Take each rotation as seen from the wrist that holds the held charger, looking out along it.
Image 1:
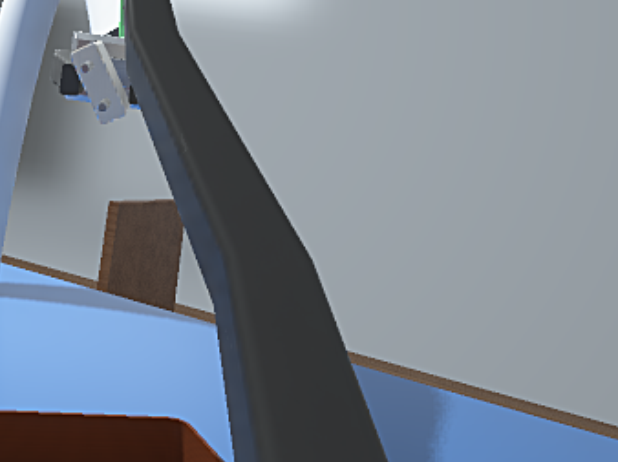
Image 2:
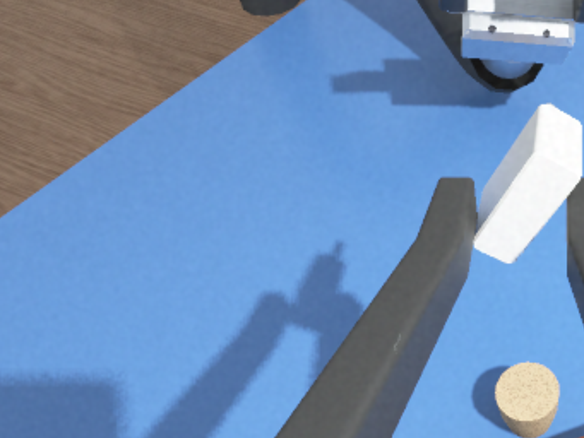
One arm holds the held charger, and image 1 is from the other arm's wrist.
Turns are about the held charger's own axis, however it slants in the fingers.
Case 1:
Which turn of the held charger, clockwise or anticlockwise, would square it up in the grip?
anticlockwise
